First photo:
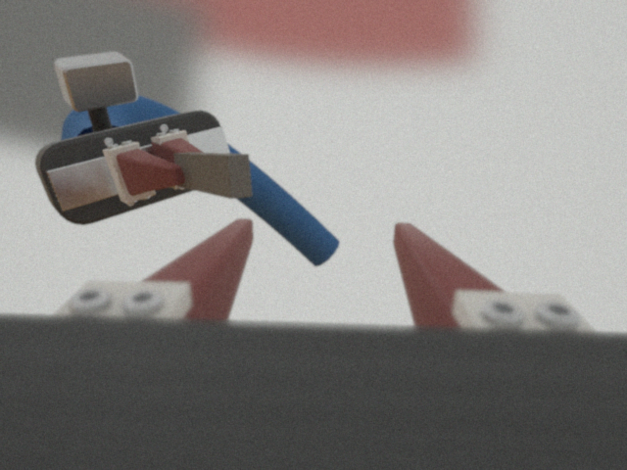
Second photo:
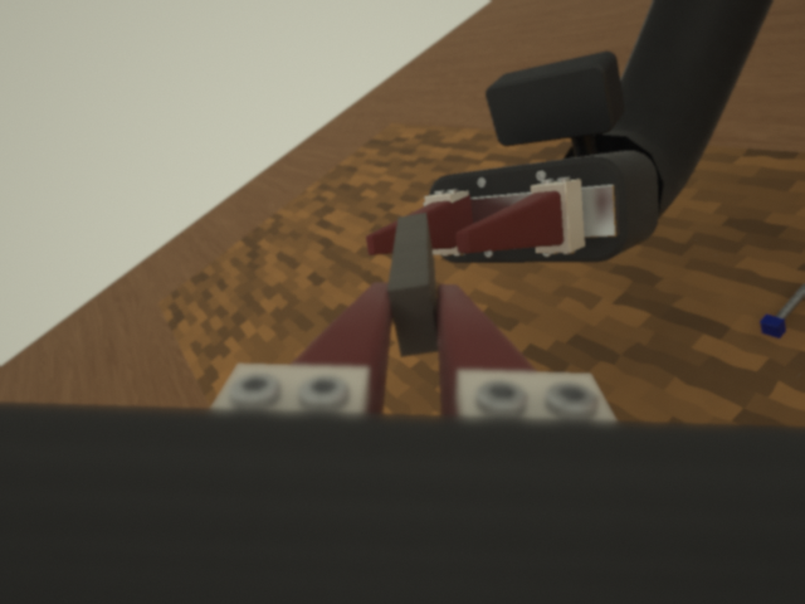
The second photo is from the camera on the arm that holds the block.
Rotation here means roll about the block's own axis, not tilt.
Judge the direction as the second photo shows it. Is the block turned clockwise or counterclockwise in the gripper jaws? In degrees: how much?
Counterclockwise, 11°
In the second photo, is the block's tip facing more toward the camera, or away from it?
Away
